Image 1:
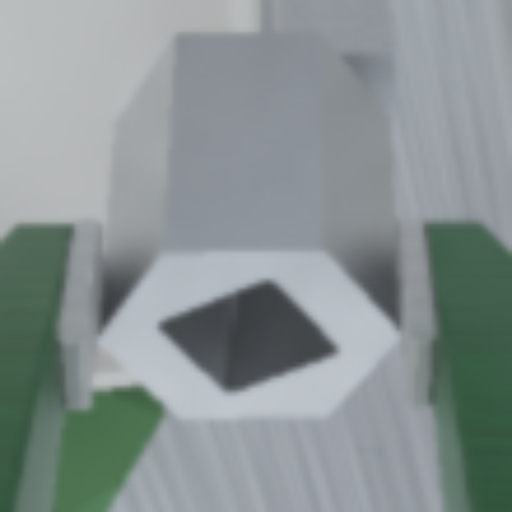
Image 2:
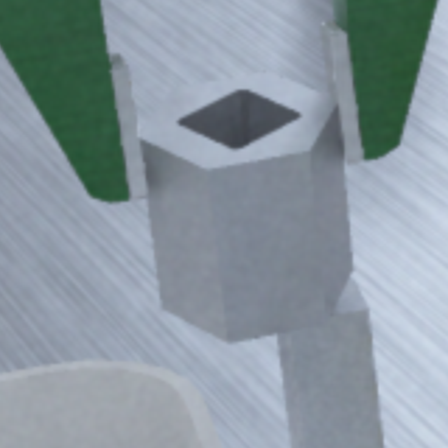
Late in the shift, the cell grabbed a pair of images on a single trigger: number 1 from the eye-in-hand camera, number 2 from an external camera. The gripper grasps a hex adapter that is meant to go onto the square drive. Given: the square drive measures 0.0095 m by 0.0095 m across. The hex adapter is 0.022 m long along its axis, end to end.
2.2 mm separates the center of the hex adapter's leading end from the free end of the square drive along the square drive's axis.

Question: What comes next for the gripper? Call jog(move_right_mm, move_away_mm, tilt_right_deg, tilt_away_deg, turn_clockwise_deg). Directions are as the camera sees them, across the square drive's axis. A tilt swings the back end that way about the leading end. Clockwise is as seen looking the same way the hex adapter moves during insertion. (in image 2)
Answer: jog(6.5, 0.7, -1, 8, 32)
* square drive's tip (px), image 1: (334, 102)
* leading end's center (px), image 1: (252, 117)
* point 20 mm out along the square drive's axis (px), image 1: (341, 268)
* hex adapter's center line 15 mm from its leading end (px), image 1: (250, 262)
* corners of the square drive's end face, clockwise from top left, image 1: (274, 53), (396, 53), (392, 149), (275, 149)
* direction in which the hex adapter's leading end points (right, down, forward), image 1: [0.00, -0.72, 0.70]
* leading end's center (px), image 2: (258, 291)
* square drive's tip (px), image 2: (319, 299)
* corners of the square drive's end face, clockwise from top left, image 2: (270, 291), (352, 275), (370, 308), (285, 324)
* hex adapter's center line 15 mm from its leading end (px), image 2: (245, 175)
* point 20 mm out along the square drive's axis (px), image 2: (299, 134)
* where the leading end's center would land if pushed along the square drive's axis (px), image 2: (261, 309)
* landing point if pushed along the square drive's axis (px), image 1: (252, 100)

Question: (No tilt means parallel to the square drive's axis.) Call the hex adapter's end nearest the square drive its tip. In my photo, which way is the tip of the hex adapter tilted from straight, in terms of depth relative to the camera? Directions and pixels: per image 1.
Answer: Toward the camera

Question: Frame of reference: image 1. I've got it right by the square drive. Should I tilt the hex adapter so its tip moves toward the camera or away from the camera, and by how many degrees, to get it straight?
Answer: Tip away from the camera, 8.3°
